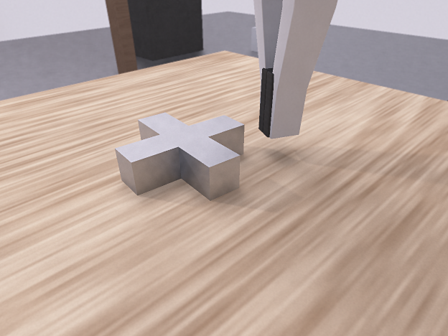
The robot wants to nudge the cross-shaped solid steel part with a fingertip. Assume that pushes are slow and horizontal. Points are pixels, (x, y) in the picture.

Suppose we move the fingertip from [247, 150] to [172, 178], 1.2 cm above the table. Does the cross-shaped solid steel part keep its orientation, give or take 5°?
No.
